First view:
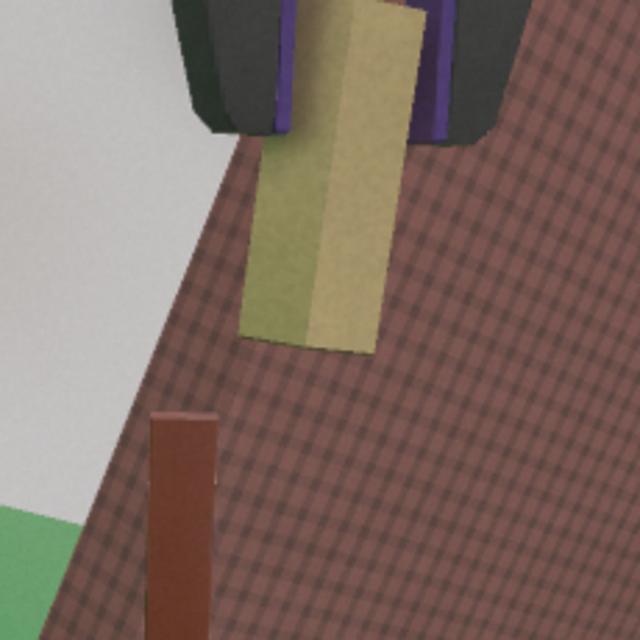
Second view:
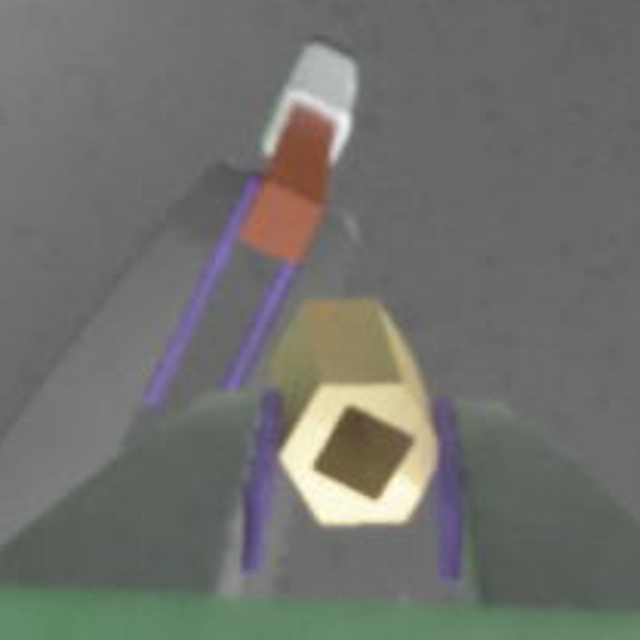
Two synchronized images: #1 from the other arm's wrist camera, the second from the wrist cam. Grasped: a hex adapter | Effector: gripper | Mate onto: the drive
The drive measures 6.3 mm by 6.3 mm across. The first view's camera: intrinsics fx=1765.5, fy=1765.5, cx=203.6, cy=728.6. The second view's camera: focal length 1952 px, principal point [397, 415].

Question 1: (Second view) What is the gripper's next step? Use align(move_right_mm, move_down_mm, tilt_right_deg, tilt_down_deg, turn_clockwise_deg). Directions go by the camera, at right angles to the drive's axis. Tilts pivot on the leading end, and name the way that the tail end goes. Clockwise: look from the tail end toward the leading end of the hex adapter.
align(-5.9, -11.9, -5, -3, -4)
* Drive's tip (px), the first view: [184, 415]
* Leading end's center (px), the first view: [305, 345]
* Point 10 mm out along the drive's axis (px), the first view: [187, 306]
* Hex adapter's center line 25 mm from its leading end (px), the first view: [348, 45]
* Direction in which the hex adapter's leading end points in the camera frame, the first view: [-0.13, 0.95, 0.27]
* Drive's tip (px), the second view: [281, 223]
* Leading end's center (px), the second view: [340, 358]
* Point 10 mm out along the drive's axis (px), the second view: [276, 242]
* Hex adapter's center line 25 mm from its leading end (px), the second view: [360, 442]
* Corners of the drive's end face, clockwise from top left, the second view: [265, 180], [324, 208], [296, 265], [238, 238]
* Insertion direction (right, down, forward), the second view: [-0.01, -0.27, 0.96]
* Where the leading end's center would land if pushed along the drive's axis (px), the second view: [342, 340]
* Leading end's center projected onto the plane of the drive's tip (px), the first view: [301, 429]
